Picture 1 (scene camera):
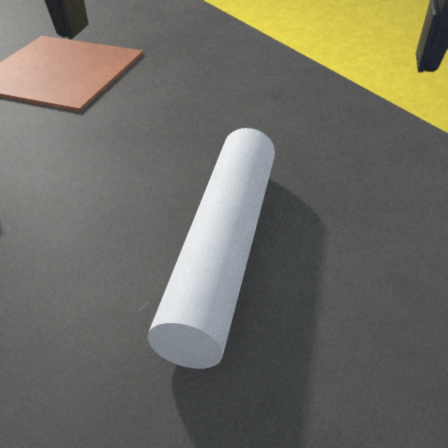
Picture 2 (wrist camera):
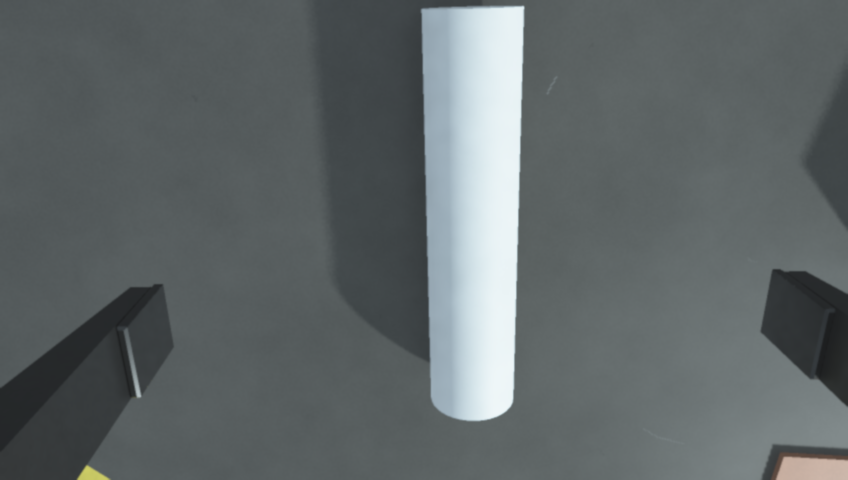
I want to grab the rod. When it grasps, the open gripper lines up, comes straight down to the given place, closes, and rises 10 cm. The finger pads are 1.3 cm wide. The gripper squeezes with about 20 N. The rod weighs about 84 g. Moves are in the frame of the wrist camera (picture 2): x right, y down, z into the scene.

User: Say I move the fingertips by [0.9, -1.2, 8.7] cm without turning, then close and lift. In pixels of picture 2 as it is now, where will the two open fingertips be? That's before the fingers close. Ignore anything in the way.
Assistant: [306, 244] and [646, 236]

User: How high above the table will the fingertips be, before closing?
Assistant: 2.7 cm

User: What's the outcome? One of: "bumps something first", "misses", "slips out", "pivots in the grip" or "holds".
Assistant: slips out

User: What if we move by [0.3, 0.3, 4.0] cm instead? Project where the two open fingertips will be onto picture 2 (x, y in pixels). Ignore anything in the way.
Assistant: [249, 308] and [693, 297]

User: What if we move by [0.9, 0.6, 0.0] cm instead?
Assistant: [222, 349] and [816, 333]

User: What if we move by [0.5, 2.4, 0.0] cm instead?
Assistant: [197, 449] and [792, 432]

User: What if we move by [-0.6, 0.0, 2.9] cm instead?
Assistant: [192, 300] and [669, 288]

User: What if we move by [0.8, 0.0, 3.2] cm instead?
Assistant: [261, 299] and [728, 287]

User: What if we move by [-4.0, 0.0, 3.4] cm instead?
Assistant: [55, 298] and [517, 286]
